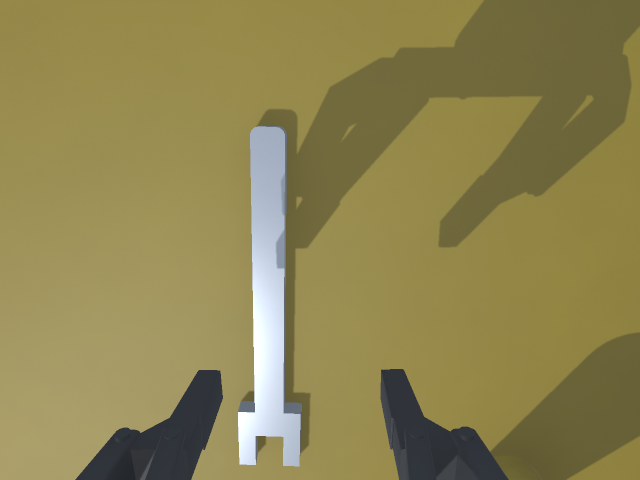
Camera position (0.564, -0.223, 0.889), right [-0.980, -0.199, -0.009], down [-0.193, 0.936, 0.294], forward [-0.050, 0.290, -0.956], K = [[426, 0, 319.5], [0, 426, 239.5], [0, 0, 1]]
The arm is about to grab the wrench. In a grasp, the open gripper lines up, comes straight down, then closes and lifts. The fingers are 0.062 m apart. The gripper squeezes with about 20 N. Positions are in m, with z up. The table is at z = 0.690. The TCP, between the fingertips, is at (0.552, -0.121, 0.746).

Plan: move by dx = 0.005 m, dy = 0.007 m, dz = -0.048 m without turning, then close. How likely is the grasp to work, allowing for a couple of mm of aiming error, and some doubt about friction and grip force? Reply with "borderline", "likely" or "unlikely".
borderline
